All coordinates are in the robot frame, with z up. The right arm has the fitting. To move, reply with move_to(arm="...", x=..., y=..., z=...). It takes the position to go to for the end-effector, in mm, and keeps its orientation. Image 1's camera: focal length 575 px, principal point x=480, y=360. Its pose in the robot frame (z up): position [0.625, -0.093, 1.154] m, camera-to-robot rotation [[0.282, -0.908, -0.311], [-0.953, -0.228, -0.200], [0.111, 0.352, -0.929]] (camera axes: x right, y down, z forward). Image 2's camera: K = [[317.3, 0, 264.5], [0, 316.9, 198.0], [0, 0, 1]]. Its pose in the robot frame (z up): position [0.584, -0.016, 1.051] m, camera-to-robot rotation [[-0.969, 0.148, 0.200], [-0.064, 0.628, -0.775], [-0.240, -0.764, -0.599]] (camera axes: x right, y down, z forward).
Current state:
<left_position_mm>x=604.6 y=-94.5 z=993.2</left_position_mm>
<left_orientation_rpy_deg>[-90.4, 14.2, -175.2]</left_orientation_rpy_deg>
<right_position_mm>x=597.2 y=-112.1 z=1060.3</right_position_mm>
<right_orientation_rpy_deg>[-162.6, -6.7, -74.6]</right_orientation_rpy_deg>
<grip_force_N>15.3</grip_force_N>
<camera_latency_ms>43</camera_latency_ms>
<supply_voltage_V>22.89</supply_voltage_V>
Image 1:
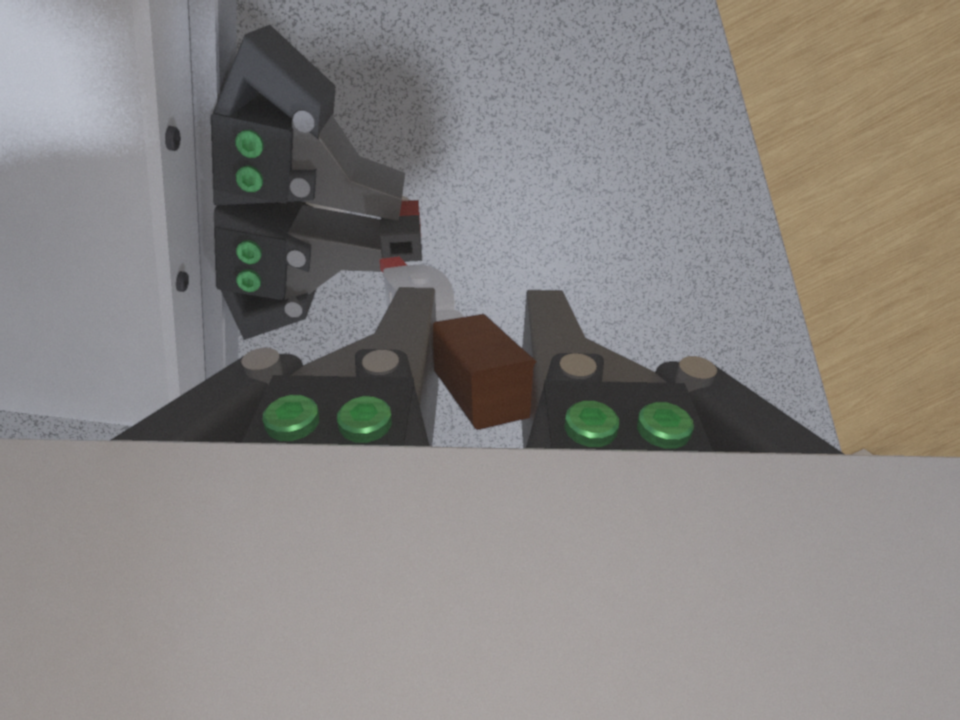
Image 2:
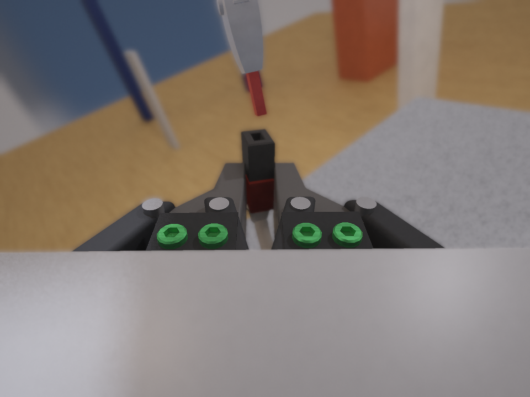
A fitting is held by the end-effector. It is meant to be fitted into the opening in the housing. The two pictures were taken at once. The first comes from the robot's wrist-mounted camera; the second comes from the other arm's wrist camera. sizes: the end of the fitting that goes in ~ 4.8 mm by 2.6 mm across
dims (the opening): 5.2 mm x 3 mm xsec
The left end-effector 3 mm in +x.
move_to(arm="left", x=607.6, y=-94.5, z=993.2)

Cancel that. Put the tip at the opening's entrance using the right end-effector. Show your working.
Now at x=597.2 y=-112.1 z=1060.3
Move by x=2.9 y=-1.9 z=-6.7
x: 597.2 + 2.9 = 600.1
y: -112.1 - 1.9 = -114.0
z: 1060.3 - 6.7 = 1053.6
So: move_to(arm="right", x=600.1, y=-114.0, z=1053.6)

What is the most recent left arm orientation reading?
[-90.4, 14.2, -175.2]
